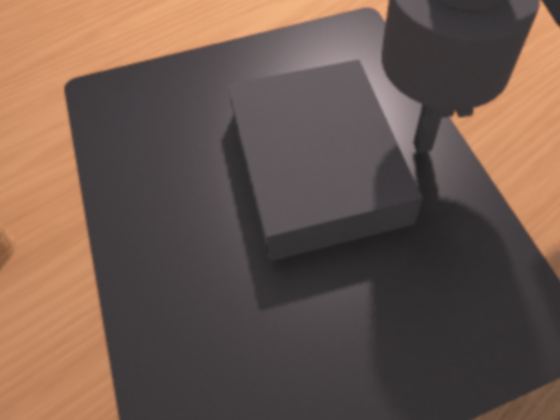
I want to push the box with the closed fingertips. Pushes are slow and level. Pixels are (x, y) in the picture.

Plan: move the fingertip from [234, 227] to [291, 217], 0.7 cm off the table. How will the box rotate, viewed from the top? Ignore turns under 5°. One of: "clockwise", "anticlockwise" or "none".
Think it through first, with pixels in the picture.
In the picture, it goes mostly right.
The center of mass is at [318, 152]. Projected to the push's height, it's at [318, 160].
The push's line passes below the center of mass.
Pushing right, below the center of mass, turns it counterclockwise.
Answer: anticlockwise
